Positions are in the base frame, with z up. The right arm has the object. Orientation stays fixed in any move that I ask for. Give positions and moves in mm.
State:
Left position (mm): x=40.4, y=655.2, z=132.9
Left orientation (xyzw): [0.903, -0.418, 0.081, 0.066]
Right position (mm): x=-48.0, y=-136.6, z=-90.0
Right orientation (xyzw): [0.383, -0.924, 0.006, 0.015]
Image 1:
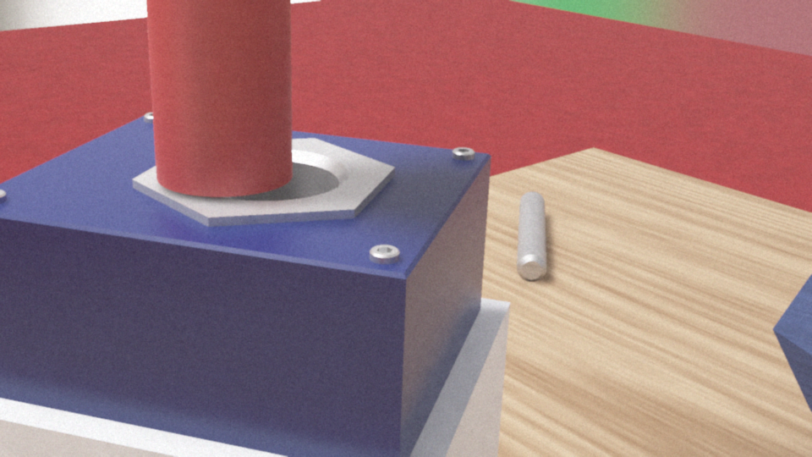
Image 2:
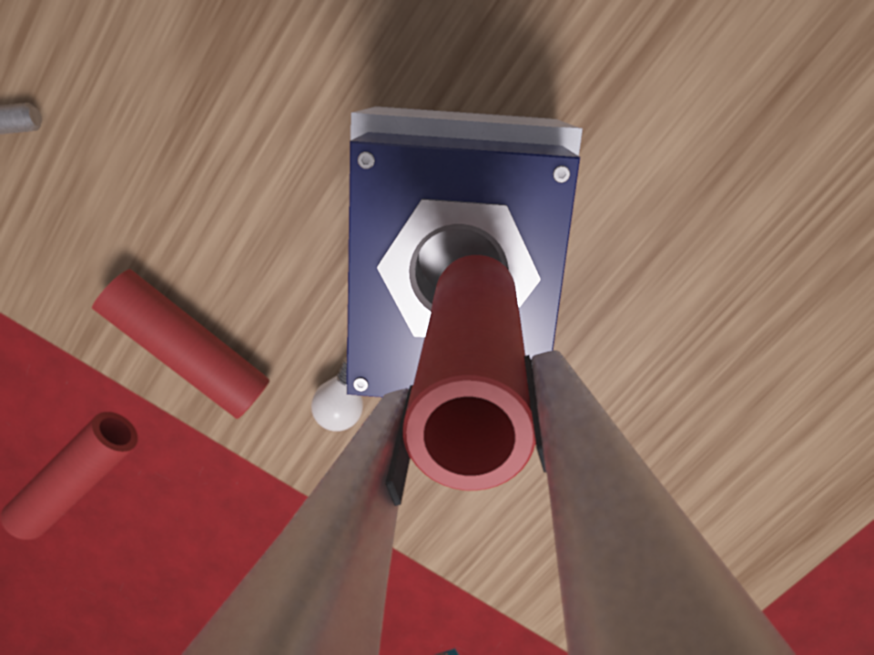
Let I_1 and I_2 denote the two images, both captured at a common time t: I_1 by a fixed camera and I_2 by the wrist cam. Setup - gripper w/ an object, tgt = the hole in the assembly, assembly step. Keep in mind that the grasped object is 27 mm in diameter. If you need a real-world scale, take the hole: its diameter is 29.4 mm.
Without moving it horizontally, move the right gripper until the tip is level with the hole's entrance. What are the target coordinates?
x=-48.0, y=-136.6, z=-90.6
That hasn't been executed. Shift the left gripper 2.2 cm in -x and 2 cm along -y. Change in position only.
x=-22.0, y=-20.0, z=0.0
